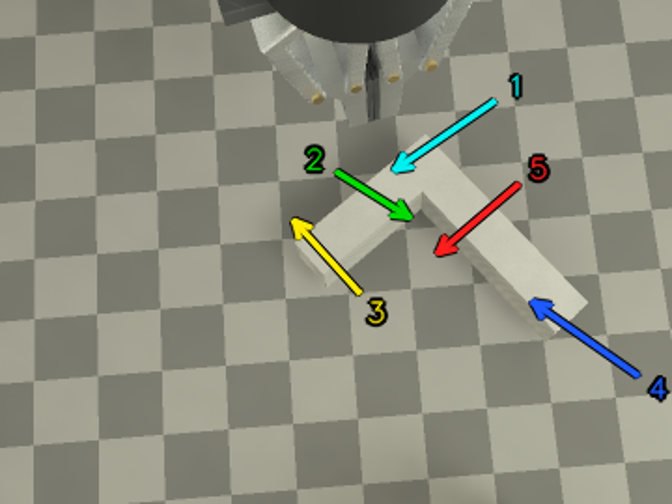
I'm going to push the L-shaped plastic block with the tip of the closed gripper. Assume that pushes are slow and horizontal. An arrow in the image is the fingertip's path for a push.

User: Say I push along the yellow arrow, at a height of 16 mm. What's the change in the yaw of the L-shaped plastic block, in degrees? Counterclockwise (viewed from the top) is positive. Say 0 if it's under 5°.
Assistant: -30
